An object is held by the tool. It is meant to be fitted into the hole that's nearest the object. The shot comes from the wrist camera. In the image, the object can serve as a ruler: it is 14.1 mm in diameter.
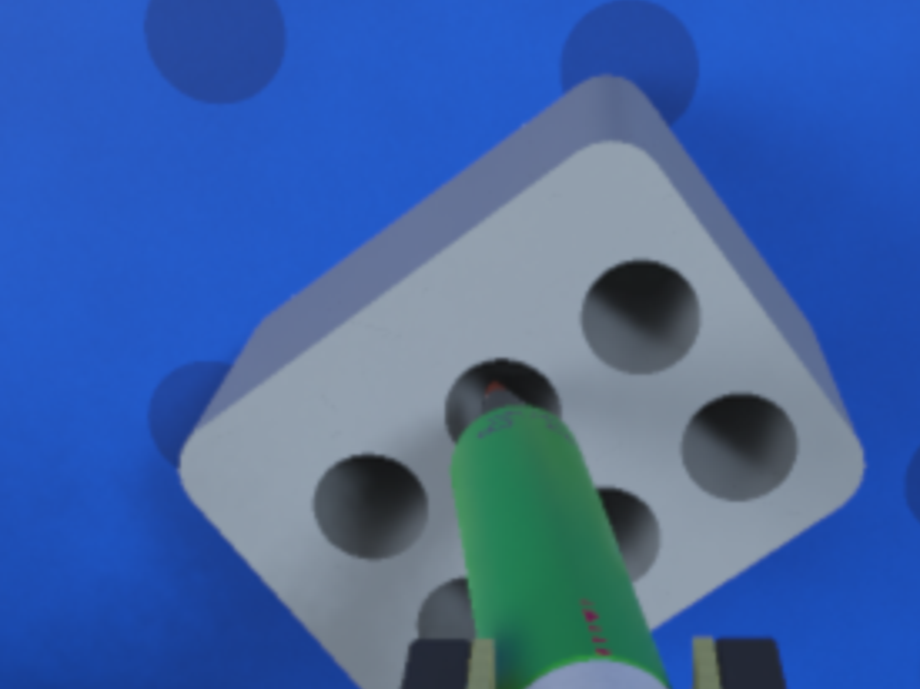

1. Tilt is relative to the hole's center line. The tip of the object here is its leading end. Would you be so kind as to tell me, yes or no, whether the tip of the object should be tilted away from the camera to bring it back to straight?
No

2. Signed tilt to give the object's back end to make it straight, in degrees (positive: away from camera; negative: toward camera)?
+3°

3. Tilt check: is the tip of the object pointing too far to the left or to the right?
left

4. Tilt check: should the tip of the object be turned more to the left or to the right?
right

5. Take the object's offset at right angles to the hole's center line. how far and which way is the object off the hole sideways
1.5 mm left

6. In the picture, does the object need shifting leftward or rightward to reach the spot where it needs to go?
It needs shifting rightward.

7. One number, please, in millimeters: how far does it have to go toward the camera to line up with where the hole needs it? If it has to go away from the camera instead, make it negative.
-3.7 mm

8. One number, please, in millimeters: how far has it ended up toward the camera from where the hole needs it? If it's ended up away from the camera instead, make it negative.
+3.7 mm

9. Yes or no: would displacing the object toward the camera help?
No
